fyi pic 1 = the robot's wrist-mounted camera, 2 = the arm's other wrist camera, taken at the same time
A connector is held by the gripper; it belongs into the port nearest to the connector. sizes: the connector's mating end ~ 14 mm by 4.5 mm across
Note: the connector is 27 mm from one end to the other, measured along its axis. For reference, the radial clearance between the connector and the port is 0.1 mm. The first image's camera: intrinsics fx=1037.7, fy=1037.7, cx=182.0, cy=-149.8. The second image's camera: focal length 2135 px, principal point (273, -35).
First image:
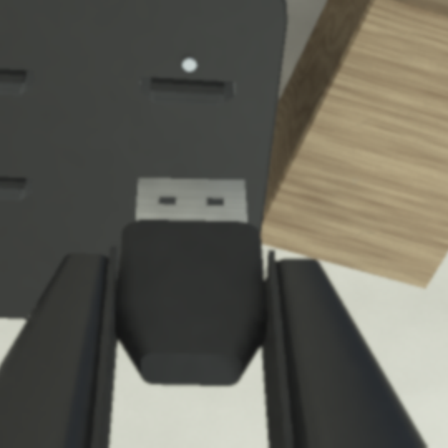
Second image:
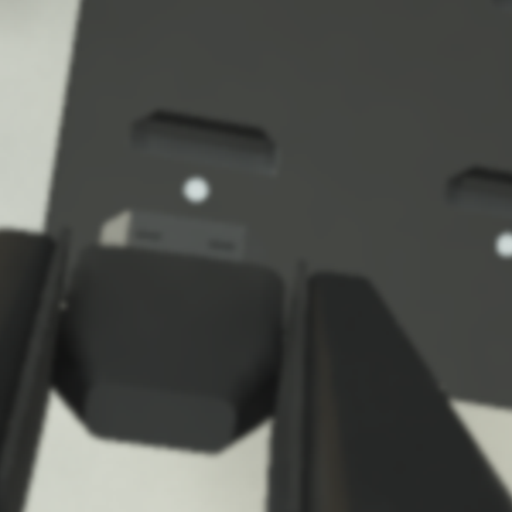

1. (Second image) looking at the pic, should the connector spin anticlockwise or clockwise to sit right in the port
clockwise

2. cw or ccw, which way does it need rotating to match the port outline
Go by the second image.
cw

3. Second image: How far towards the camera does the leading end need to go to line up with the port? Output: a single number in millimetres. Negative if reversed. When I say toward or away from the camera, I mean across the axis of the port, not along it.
0

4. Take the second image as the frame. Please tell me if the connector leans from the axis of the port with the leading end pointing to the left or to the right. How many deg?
0°

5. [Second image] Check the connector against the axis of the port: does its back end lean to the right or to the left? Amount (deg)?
0°

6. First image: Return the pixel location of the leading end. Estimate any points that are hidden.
(191, 191)

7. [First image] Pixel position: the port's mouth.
(187, 91)

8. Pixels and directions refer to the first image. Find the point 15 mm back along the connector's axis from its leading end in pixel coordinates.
(191, 280)

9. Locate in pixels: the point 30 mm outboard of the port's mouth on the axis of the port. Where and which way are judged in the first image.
(186, 243)

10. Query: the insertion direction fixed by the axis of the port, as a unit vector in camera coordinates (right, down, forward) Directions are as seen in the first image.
[0.01, -0.42, 0.91]

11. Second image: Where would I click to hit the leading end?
(185, 239)

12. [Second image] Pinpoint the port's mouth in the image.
(205, 140)

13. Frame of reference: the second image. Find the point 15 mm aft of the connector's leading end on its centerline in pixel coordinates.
(172, 331)

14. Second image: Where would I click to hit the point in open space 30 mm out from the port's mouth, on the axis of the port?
(183, 303)

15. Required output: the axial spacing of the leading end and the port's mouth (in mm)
20

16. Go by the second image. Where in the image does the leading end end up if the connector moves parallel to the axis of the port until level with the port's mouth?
(200, 135)

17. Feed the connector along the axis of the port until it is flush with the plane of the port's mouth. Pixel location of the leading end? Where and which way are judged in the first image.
(191, 94)
